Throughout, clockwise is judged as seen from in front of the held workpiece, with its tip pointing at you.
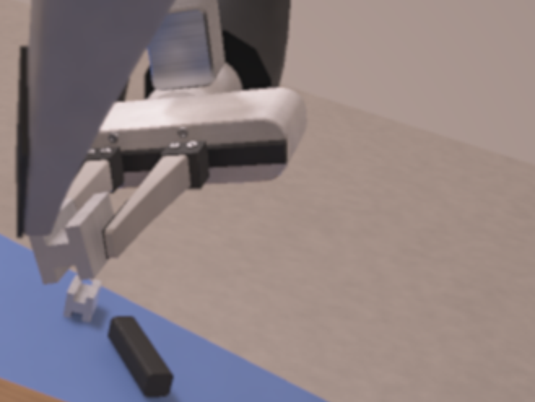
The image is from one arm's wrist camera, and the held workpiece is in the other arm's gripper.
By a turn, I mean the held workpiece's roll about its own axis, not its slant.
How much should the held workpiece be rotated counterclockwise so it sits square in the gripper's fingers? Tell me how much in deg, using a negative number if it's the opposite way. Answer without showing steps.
-7
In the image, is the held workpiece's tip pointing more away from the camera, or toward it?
Toward
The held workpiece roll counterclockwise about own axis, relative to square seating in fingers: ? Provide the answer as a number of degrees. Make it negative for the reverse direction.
+7
